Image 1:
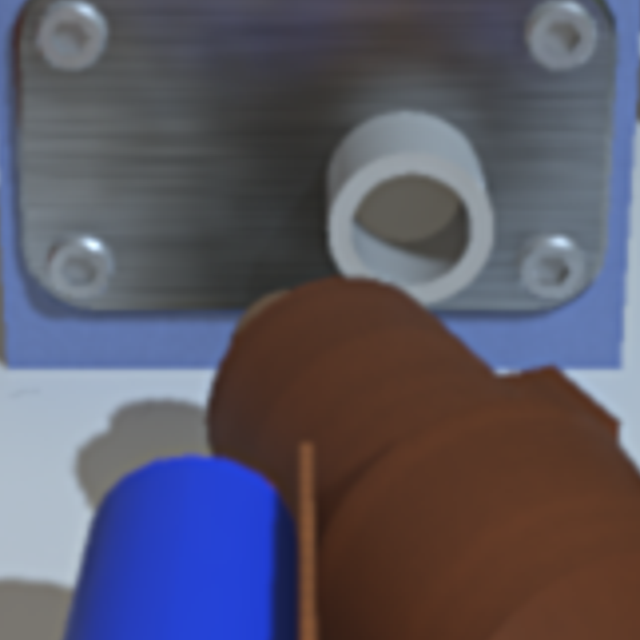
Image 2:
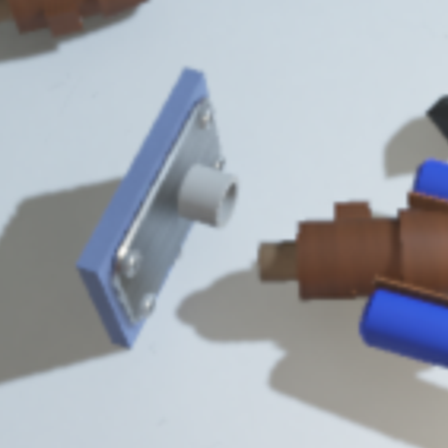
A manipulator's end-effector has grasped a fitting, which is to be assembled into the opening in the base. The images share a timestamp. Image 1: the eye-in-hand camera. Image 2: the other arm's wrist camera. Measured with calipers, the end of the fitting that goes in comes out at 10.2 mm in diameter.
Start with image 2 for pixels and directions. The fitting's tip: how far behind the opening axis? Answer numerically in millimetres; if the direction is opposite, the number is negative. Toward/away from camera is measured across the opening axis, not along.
-0.4
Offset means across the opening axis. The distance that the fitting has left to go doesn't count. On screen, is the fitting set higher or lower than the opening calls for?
lower
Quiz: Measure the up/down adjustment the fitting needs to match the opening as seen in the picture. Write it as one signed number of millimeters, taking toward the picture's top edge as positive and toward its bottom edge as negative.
+11.8 mm
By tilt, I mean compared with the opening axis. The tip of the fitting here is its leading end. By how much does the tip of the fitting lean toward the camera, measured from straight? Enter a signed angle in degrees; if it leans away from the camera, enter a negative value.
9°
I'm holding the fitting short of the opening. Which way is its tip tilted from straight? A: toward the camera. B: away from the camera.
A
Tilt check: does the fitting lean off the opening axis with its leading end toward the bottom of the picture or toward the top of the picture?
down
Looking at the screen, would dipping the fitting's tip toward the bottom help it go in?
No
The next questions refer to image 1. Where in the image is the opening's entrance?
(411, 230)
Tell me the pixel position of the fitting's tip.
(284, 346)
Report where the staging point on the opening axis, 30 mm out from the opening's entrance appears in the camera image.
(437, 396)
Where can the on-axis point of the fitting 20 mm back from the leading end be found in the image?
(386, 463)
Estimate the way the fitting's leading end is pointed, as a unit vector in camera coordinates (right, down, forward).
[-0.37, -0.26, 0.89]
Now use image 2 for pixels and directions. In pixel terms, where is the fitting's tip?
(259, 261)
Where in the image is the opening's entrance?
(228, 202)
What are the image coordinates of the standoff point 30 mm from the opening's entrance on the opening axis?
(340, 236)
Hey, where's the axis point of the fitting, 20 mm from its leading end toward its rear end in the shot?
(340, 258)
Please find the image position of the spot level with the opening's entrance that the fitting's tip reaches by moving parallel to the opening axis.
(213, 247)
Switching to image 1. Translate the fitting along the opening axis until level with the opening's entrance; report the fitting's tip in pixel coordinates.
(285, 281)
